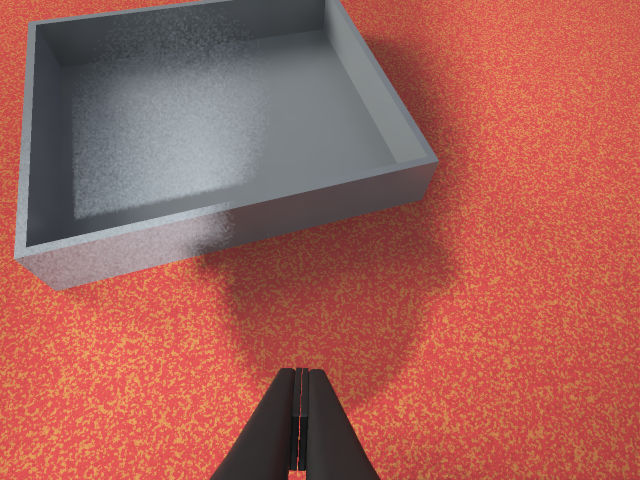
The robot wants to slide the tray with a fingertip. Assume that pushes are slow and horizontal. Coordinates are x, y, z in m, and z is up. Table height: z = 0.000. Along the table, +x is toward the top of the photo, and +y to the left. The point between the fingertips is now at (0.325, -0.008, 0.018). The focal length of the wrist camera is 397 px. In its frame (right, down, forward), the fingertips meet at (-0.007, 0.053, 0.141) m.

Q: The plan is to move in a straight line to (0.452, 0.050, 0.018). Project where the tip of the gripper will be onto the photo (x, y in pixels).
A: (194, 126)

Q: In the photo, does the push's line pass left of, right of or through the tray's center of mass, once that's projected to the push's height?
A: Left of it

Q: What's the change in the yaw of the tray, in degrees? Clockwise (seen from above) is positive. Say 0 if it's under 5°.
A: 13

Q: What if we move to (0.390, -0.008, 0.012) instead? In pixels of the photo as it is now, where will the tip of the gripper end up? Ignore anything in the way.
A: (304, 239)
